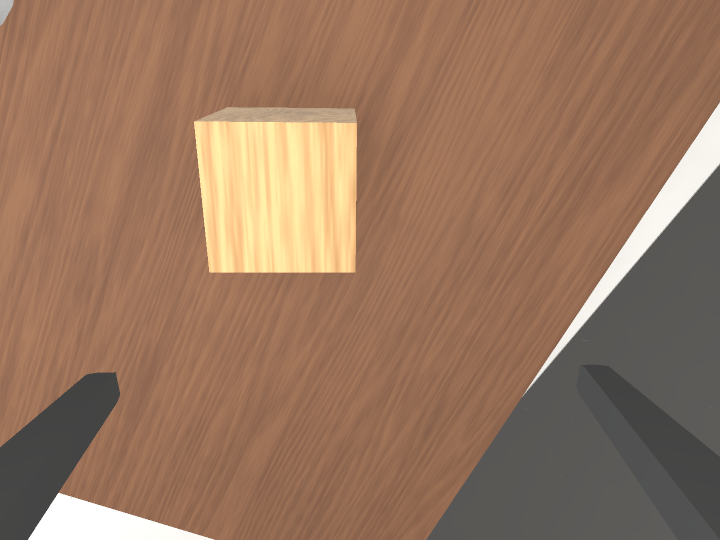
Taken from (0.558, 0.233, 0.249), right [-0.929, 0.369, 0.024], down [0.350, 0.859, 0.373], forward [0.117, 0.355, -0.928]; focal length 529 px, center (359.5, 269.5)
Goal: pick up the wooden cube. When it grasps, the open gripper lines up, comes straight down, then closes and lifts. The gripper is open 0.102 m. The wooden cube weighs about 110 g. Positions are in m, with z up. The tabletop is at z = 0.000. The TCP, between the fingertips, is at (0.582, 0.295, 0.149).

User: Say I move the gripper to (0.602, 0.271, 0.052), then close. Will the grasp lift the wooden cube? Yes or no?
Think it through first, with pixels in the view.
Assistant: Open fingertips: (139, 203) and (409, 201)
Their height above the table: 0.052 m
Way in: clear.
The fingers overlap it by 0.004 m from their tips.
Width at the pads: 0.056 m
Once gripped, the pads press on it head-on.
Weight: about 110 g
Center of mass: (287, 184), 0.002 m horizontally from the middle of where it's gripped
The pads can hold that.
Answer: Yes
